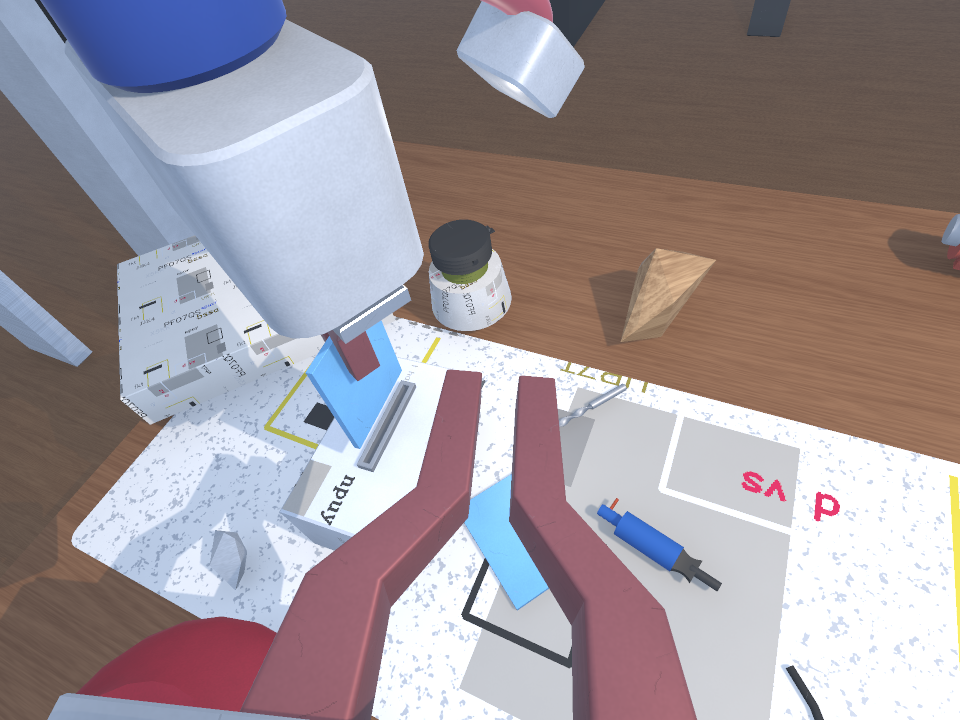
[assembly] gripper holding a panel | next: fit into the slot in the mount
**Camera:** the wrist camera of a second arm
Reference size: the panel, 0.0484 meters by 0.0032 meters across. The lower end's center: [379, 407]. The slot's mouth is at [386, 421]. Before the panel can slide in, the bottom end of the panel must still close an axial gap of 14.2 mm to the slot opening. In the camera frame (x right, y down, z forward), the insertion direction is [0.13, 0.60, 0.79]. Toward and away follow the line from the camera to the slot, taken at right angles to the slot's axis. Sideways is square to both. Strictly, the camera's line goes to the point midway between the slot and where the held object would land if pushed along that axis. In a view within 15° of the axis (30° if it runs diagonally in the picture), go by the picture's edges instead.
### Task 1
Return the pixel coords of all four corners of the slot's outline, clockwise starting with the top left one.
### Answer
[403, 384], [409, 385], [369, 463], [362, 461]
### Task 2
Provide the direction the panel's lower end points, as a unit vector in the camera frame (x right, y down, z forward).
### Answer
[0.13, 0.60, 0.79]
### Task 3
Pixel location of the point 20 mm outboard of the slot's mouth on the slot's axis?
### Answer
[376, 401]
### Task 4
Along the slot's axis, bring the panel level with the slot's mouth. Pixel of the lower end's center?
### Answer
[386, 421]
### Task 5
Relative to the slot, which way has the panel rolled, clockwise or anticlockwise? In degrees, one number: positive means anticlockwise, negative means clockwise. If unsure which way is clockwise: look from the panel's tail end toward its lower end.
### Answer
0
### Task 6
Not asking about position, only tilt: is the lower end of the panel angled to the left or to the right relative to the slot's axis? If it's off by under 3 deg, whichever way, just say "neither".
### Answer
neither
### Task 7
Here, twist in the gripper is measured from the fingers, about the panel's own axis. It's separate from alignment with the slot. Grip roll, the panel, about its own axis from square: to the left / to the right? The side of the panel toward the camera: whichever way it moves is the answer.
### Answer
right
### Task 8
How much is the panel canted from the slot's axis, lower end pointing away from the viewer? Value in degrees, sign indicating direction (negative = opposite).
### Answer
0
